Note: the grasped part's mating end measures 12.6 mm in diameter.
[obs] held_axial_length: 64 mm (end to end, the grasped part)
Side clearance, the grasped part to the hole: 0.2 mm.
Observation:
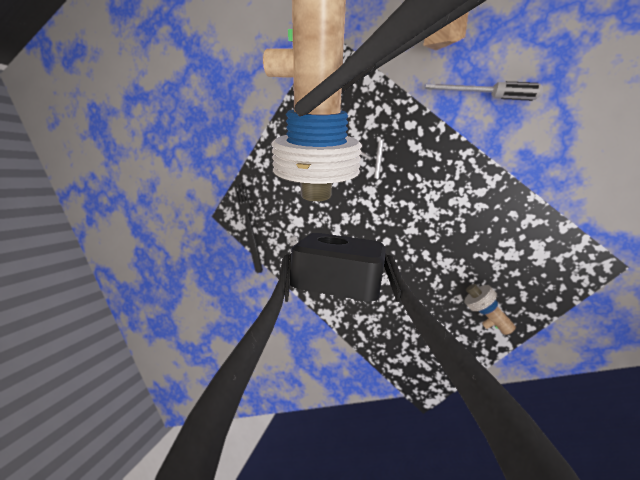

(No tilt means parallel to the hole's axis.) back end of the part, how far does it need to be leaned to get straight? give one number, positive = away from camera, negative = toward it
+16°
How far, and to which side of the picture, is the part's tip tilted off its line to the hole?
3° to the right
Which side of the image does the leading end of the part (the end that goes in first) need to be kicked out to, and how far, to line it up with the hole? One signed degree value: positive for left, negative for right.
3°
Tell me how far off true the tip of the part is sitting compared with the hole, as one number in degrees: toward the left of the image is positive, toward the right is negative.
-3°
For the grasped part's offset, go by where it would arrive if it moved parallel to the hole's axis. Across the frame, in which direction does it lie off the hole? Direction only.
left
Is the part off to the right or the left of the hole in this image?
The left
